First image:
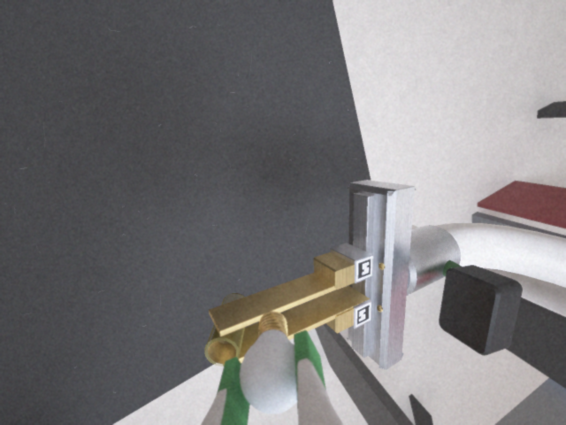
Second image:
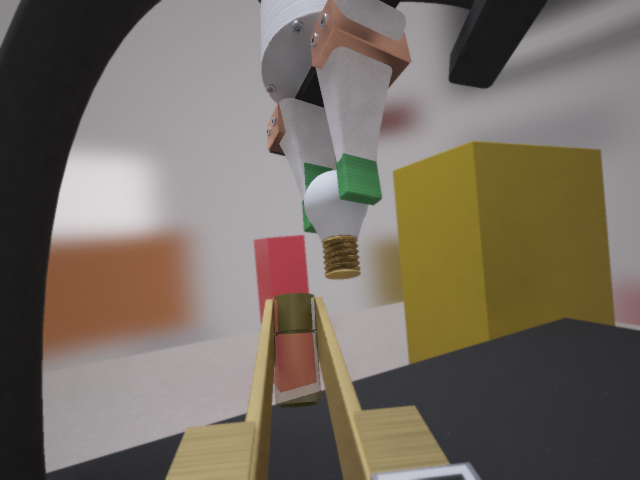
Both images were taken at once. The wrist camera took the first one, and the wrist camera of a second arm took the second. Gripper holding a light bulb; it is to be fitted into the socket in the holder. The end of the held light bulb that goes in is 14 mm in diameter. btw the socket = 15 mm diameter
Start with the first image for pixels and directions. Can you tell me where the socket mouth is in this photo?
x=222, y=352
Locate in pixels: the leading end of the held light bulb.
x=272, y=322
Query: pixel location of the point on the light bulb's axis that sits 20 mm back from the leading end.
x=272, y=353
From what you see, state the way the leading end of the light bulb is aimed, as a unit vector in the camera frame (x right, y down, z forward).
[-0.04, -0.26, 0.96]
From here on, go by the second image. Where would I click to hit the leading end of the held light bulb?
x=343, y=276
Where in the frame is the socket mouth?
x=294, y=297
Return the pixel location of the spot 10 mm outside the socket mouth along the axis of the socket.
x=293, y=275
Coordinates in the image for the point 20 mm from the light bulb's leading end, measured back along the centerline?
x=338, y=226
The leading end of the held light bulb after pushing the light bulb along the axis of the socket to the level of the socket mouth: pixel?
x=343, y=279
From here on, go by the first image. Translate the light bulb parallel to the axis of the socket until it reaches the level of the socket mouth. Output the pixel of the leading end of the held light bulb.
x=273, y=320
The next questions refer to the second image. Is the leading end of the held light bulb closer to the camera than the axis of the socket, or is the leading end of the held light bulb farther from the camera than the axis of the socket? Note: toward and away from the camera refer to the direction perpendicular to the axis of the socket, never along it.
Closer
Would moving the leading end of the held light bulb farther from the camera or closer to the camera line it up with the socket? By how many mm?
26.4 mm farther
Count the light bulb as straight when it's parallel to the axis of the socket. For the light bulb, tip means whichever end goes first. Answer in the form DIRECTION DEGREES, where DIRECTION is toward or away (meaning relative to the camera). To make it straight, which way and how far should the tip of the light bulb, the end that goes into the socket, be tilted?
toward 2
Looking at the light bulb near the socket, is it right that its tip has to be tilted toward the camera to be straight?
Yes
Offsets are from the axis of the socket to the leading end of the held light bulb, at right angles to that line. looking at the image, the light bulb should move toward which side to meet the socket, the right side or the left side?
the left side
